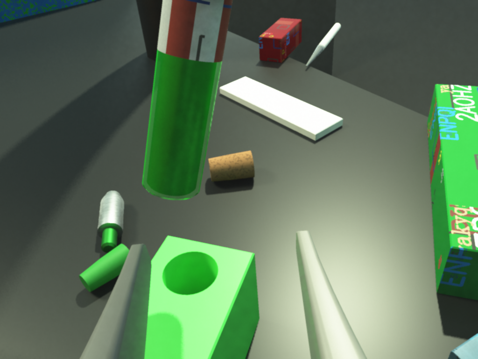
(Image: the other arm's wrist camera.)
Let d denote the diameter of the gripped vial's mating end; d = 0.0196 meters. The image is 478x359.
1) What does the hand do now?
Swing the gripped vial's back end 18° to the left and 10° nearer to the camera, pivoting on its tip. Move the gripped vial 1.5 mm nearer to the camera. Then slide it straight in.
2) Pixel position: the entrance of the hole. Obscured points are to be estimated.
(190, 272)
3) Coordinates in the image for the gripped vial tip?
(171, 188)
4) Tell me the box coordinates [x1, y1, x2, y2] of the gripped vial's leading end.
[144, 177, 196, 200]
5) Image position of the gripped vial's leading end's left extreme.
(144, 186)
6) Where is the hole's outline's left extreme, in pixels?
(162, 278)
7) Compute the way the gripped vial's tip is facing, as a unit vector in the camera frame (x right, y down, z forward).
[-0.19, 0.90, 0.39]
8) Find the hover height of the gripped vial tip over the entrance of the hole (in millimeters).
41.4
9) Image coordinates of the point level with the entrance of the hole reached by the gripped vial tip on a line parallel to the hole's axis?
(188, 269)
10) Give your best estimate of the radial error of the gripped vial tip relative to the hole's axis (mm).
1.6
